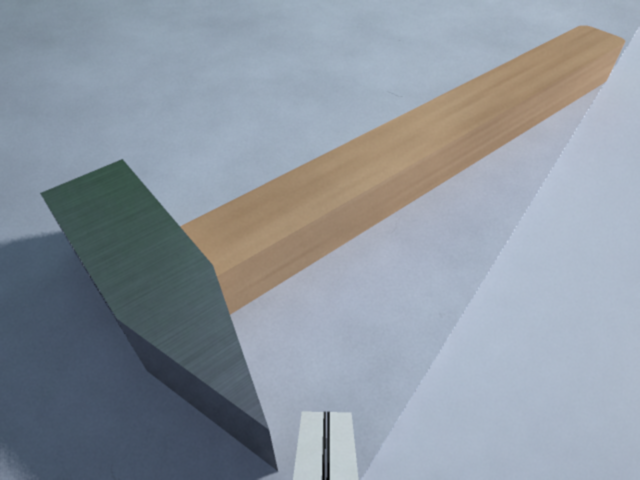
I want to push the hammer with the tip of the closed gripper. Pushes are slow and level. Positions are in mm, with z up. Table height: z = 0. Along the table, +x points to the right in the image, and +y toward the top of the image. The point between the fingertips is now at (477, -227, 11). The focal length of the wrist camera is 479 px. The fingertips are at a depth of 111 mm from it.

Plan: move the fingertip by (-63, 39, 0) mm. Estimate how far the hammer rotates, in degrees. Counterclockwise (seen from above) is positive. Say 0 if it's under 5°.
-44

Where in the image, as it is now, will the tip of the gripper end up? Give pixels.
(107, 304)

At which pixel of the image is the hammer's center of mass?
(201, 257)

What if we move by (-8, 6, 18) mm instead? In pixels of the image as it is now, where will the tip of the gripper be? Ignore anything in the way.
(290, 383)

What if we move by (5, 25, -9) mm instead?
(341, 363)

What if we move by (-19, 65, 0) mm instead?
(266, 237)
